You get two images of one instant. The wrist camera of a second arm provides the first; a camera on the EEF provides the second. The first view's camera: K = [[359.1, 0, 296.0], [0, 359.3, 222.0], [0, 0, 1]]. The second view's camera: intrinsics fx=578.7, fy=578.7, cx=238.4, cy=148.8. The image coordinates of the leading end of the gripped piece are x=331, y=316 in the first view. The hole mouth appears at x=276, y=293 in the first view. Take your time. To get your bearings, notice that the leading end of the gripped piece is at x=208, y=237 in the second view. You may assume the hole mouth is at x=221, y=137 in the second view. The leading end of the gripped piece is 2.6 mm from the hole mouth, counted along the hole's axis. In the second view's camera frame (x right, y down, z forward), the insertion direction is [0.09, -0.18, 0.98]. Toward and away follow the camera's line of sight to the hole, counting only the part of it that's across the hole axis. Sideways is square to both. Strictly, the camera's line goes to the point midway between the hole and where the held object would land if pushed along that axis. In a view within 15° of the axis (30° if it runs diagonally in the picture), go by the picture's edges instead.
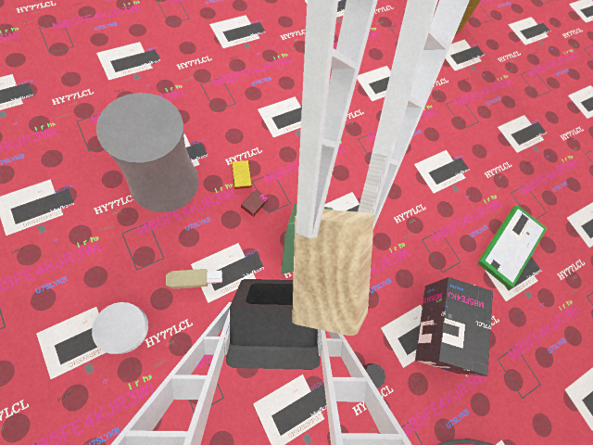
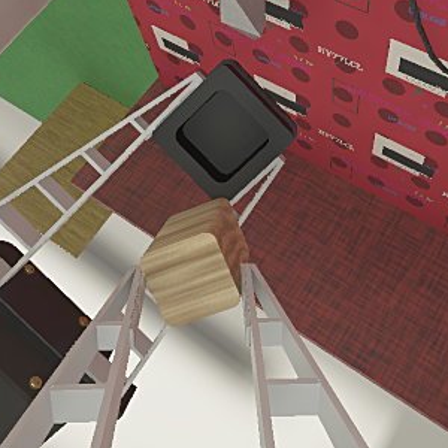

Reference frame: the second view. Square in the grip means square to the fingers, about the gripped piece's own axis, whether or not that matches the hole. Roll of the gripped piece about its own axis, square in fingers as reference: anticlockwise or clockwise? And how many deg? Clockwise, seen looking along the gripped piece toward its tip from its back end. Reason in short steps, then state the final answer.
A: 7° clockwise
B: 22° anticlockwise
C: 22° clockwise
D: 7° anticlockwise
Across its tip, its midline runs from x=177, y=248 to x=239, y=226
Square in the fingers, that would run from x=175, y=236 to x=242, y=238
So it's rolled about 22° anticlockwise
Final answer: B
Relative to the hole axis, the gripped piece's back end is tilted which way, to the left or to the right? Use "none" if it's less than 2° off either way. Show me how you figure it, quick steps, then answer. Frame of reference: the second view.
Tip at x=208, y=237
30 mm back along its center line: x=194, y=270
If it were straight, that would be at x=194, y=270
The difference has a component of 0.0 px to the right
At about 3.42 px/mm, that's 0.0 / 3.42 = 0.0 mm
Its back end leans asin(0.0 / 30) = 0° that way
Final answer: none
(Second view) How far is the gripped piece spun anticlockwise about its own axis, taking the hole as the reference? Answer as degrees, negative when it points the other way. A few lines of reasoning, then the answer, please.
Across its tip, its midline runs from x=177, y=248 to x=239, y=226
Matched to the hole, that would run from x=184, y=259 to x=232, y=215
So it's rolled about 22° clockwise
Final answer: -22
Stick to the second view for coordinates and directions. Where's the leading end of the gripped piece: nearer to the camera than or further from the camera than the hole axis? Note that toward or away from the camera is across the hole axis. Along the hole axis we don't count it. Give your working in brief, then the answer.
The second view: tip at x=208, y=237, hole at x=221, y=137
The first view: tip at x=331, y=316, hole at x=276, y=293
Let g be the gap along the axis, d the offset away from the second view's camera, and s the offset to the right in the second view
s ≈ 12.1 mm
In the second view it looks 30.2 mm out along the axis: 0.19 g + 0.97 d - 0.16 s = 30.2
In the first view it looks -8.1 mm out along the axis: 0.93 g - 0.36 d + 0.1 s = -8.1
Solving: g = 2.6 mm, d = 32.6 mm
Final answer: further
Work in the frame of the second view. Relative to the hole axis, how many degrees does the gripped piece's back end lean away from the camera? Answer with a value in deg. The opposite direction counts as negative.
0
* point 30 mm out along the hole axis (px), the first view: x=277, y=226
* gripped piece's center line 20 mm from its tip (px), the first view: x=333, y=263
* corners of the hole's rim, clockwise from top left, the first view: x=251, y=282, x=303, y=284, x=304, y=305, x=244, y=303
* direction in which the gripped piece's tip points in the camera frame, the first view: [-0.03, 0.98, 0.18]
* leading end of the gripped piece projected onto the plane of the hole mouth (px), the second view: x=209, y=235
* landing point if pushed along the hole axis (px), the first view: x=330, y=322
